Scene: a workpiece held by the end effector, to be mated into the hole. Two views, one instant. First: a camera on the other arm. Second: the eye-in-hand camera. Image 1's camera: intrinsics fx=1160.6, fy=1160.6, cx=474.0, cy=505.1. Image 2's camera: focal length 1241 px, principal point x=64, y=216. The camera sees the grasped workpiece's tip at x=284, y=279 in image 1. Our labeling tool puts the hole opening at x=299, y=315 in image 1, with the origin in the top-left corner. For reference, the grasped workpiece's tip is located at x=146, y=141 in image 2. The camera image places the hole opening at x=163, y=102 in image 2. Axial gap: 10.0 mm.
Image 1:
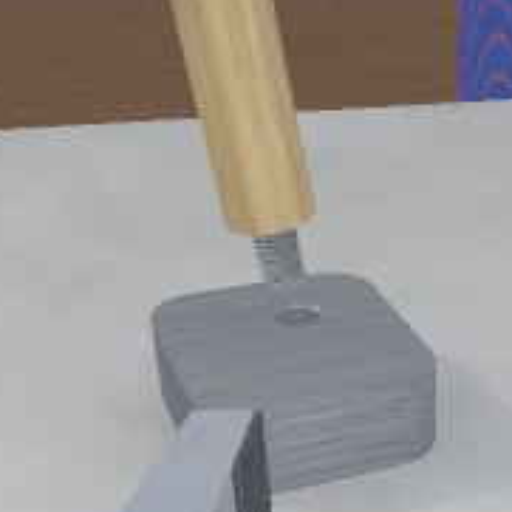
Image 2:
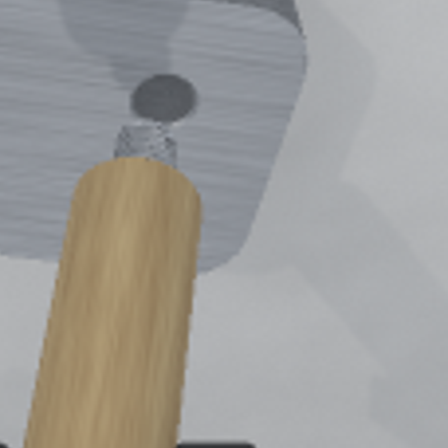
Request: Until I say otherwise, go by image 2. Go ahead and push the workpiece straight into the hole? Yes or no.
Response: No. Tilt the workpiece's back end 8° right, pivoting on its tip. Move the workpiece 3.4 mm right. Then push it straight in.
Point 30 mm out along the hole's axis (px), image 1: x=290, y=191
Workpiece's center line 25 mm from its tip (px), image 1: x=261, y=177
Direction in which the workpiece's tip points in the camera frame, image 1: [0.09, 0.76, 0.64]
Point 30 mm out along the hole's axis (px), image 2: x=175, y=222
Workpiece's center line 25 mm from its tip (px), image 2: x=130, y=246
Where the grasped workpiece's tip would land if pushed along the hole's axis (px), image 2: x=143, y=105
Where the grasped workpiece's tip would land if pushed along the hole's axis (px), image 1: x=287, y=319
